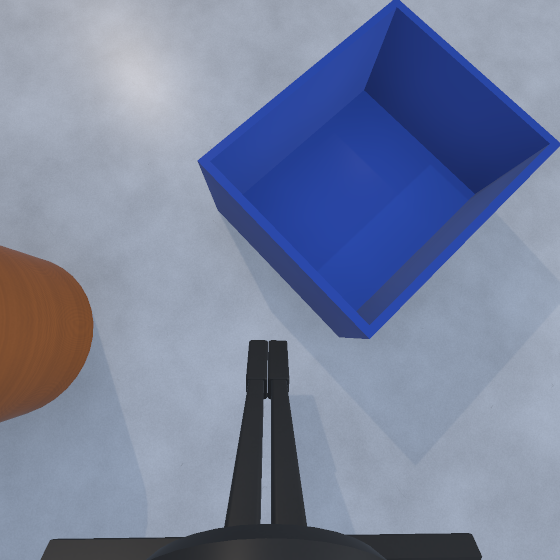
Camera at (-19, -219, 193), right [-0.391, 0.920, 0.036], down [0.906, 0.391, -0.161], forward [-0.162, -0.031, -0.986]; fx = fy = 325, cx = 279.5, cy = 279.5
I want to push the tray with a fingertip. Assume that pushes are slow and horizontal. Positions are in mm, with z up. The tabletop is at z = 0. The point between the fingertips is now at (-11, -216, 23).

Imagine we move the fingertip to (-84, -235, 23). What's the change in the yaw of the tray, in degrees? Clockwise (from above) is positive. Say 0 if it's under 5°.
16

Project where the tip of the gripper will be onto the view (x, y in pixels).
(287, 211)

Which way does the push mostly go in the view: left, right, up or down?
up

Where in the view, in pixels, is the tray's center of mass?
(361, 187)

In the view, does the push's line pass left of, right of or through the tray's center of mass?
Left of it

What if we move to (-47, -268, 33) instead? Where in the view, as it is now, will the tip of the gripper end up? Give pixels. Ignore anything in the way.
(200, 243)

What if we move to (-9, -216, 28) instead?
(266, 354)

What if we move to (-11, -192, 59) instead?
(322, 378)

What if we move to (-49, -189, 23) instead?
(342, 302)
